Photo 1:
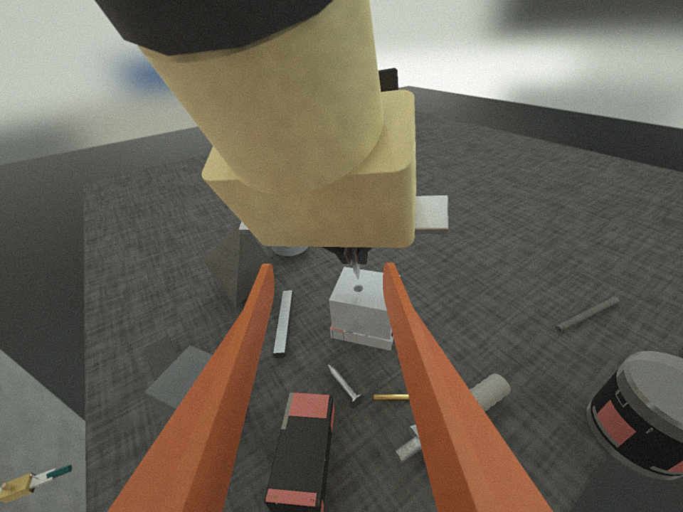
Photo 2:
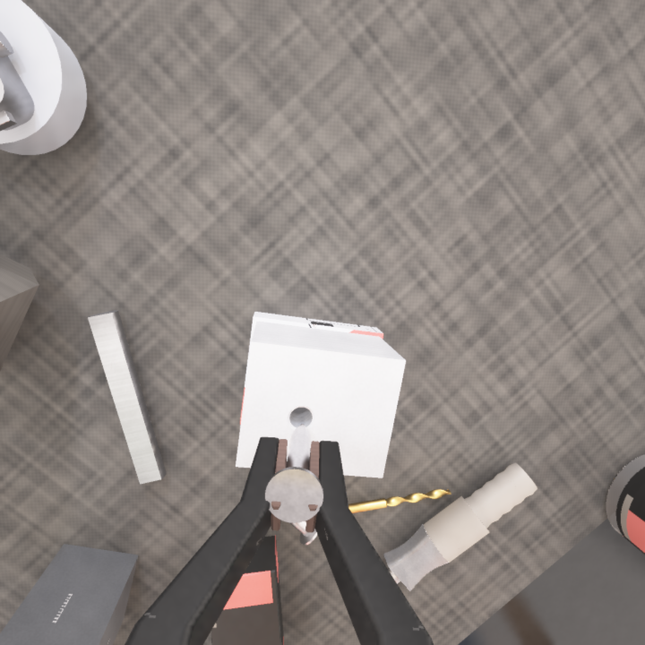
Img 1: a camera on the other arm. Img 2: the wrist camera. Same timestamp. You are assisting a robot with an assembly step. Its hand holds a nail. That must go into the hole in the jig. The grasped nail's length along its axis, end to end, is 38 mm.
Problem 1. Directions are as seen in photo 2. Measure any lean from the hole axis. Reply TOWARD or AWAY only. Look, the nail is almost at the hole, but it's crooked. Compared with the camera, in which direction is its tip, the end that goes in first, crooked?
AWAY
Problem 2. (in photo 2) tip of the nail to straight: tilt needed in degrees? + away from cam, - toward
-4°
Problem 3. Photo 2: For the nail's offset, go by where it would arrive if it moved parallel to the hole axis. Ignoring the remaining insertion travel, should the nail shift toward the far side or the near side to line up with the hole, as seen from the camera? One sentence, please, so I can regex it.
It should shift toward the far side.
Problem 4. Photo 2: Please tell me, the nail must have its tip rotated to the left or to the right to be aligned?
To the left.
